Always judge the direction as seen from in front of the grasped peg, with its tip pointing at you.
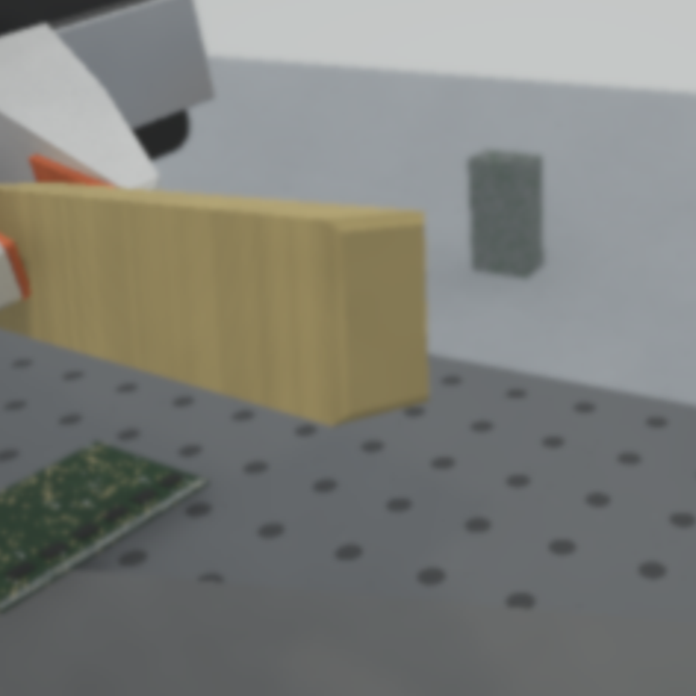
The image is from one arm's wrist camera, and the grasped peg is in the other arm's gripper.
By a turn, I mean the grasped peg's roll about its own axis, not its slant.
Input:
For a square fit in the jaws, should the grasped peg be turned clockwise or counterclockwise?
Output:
Counterclockwise
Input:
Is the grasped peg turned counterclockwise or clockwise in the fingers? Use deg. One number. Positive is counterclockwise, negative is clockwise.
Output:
-19
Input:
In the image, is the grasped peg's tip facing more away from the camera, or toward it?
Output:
Toward
